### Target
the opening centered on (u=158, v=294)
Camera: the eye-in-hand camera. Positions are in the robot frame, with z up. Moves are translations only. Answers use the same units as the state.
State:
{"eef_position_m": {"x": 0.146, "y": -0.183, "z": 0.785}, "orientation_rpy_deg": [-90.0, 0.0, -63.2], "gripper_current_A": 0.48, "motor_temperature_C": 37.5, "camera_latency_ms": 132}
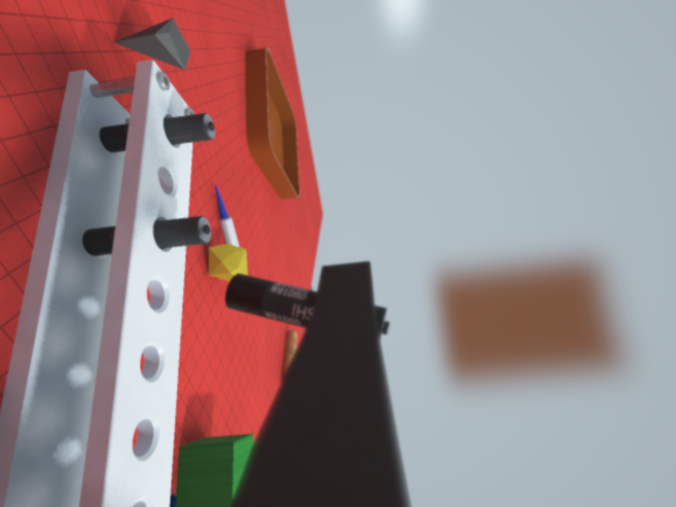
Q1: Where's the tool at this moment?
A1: {"x": 0.146, "y": -0.183, "z": 0.785}
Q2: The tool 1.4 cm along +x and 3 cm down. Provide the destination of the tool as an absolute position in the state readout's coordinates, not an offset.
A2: {"x": 0.160, "y": -0.183, "z": 0.755}
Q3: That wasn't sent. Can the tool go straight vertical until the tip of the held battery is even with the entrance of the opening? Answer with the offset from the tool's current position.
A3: {"x": 0.000, "y": 0.000, "z": -0.036}
